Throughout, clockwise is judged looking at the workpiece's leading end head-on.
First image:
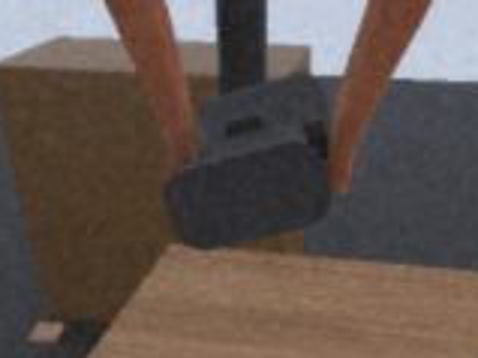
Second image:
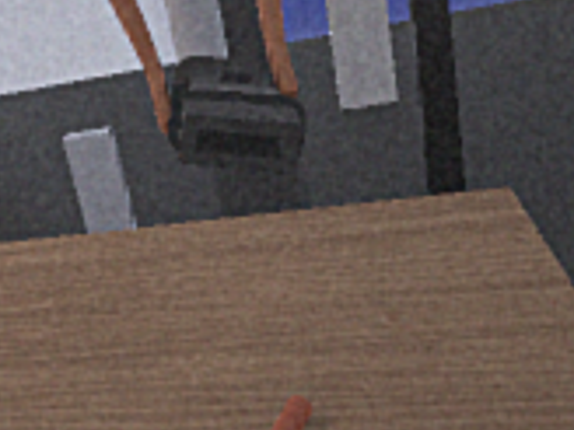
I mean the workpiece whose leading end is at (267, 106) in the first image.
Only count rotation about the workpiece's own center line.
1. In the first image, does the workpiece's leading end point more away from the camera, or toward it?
Away
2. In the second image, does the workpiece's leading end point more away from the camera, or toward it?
Toward
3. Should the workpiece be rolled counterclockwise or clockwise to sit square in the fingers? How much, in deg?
Counterclockwise, 18.9°
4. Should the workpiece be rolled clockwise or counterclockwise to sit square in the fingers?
Counterclockwise
